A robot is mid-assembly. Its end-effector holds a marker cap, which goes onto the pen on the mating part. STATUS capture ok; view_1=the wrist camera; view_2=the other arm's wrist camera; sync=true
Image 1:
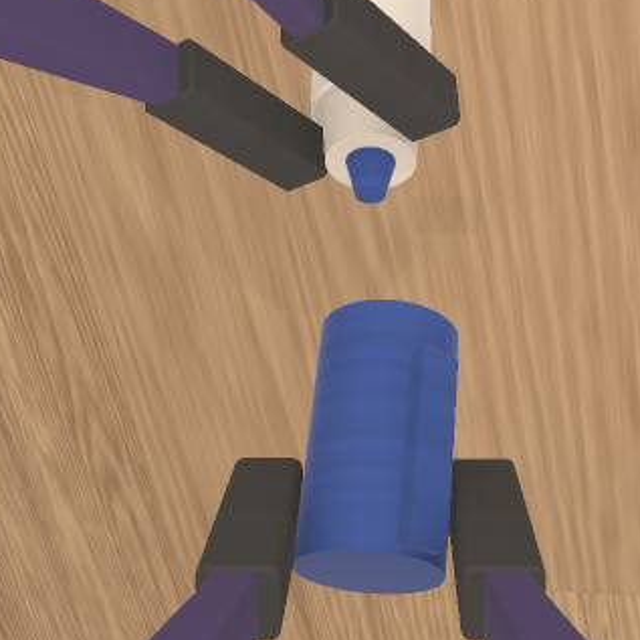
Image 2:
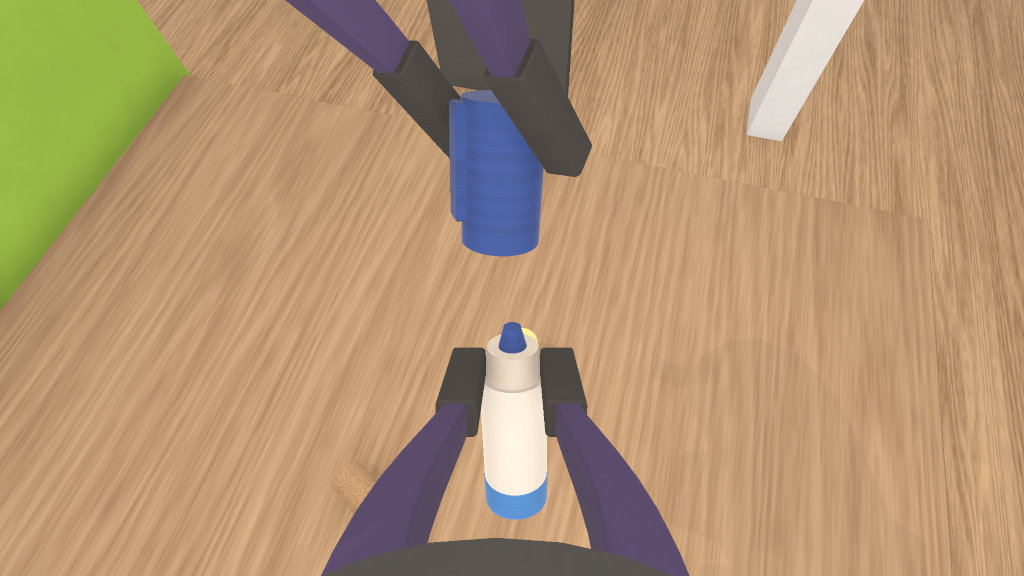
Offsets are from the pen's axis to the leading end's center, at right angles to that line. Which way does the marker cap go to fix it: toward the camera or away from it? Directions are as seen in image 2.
Toward the camera, 2.0 mm.
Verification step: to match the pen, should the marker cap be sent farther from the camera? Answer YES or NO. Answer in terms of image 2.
NO
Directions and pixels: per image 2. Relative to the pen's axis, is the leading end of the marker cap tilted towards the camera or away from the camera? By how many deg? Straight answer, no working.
Away, 2°
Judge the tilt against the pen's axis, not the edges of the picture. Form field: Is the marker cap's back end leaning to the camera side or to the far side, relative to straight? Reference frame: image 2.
The back end leans 2° to the camera side.
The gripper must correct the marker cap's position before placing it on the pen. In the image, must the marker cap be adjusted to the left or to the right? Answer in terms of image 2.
To the right
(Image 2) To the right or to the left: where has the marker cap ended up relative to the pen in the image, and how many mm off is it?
To the left, 2.4 mm
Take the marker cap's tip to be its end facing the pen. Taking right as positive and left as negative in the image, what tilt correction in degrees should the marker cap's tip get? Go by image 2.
4°
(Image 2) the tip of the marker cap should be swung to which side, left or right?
right
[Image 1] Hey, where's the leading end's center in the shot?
[390, 333]
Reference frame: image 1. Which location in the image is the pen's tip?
[370, 194]
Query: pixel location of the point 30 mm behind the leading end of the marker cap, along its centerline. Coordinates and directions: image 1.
[371, 537]
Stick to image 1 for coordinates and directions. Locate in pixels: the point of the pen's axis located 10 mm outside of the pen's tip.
[369, 250]
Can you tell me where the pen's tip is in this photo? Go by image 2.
[512, 326]
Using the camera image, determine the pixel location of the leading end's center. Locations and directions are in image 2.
[500, 240]
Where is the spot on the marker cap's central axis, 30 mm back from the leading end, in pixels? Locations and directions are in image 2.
[504, 118]
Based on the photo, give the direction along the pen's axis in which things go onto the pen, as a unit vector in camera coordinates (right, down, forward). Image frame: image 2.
[0.02, 0.90, 0.44]
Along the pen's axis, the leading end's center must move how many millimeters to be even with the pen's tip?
23.8 mm
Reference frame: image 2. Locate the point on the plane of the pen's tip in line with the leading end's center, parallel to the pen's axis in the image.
[503, 322]
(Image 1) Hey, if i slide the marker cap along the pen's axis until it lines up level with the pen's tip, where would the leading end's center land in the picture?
[390, 195]
